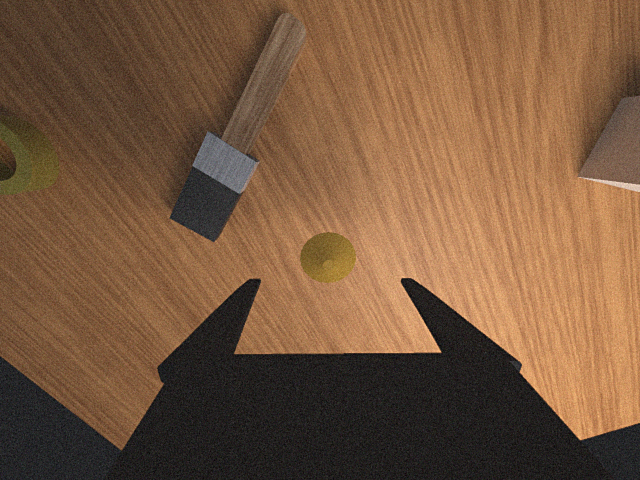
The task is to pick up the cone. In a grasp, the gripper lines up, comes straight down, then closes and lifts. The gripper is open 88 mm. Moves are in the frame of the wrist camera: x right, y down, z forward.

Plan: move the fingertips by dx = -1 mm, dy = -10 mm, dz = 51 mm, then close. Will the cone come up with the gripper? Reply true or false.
false
